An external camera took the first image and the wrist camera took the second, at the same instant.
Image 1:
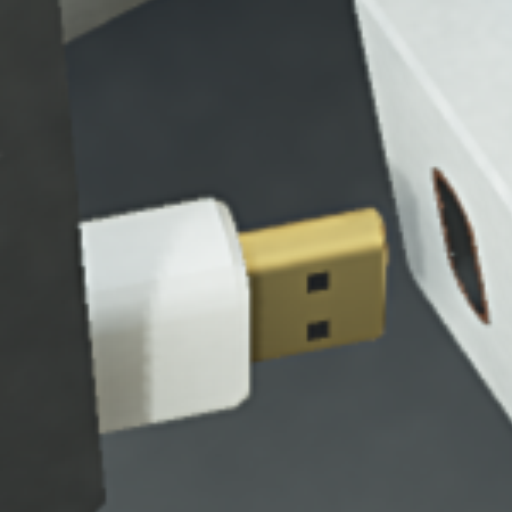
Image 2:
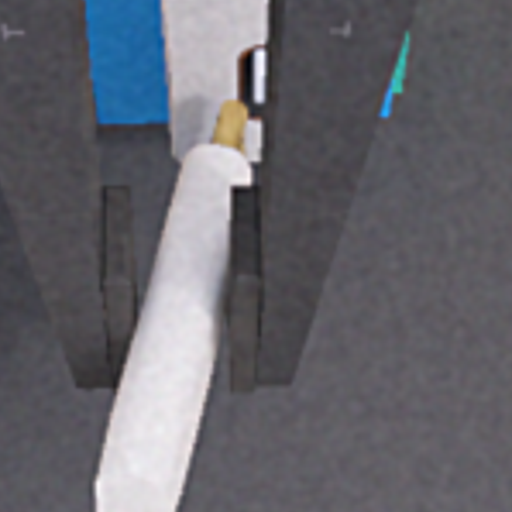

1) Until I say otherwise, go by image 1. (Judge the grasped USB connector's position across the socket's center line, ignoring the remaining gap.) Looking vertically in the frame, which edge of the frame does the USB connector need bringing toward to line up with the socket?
The bottom edge

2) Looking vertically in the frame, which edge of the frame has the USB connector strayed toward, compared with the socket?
The top edge

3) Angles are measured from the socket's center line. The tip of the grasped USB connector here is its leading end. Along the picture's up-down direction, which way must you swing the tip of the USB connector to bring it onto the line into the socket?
Upward

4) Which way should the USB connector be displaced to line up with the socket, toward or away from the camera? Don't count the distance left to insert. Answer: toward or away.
toward

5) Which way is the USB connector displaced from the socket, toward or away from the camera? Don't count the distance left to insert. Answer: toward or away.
away
